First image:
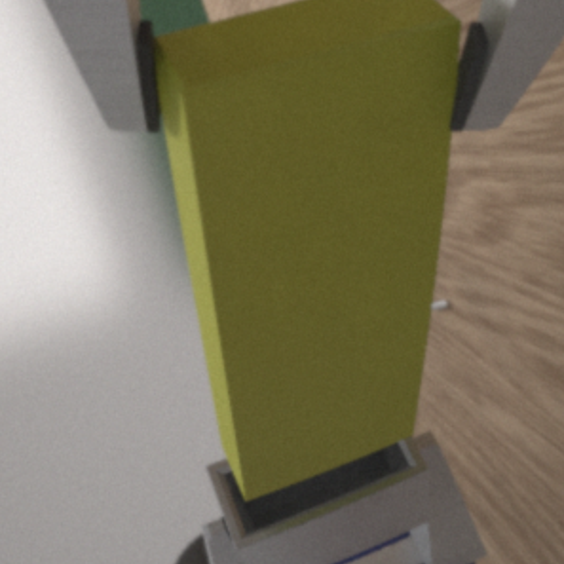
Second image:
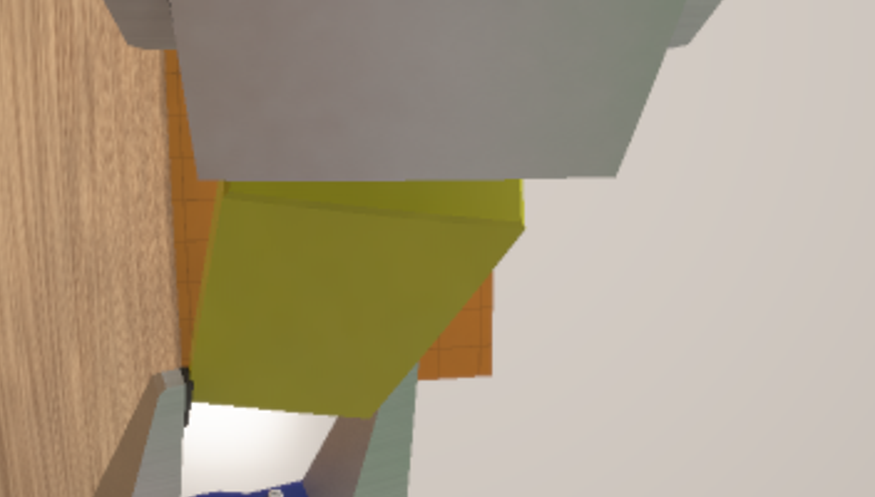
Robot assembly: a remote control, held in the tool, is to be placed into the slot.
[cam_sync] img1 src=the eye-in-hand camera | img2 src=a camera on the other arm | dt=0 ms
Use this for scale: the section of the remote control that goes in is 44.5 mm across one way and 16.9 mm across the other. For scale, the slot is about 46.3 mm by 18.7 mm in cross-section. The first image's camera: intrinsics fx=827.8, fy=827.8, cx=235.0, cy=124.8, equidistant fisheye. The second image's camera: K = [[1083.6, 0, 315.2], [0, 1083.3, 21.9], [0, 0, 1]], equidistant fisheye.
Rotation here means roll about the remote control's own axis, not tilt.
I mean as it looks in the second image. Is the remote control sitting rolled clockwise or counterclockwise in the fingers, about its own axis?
Clockwise

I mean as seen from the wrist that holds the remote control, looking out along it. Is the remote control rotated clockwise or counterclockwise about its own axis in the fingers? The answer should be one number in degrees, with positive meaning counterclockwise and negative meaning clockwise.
20
